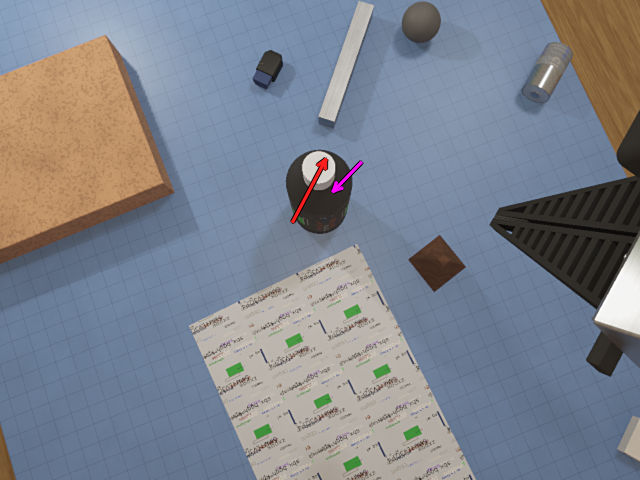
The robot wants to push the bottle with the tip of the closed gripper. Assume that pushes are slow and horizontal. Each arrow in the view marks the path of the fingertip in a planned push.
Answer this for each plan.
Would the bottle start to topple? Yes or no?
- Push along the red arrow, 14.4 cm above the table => Yes
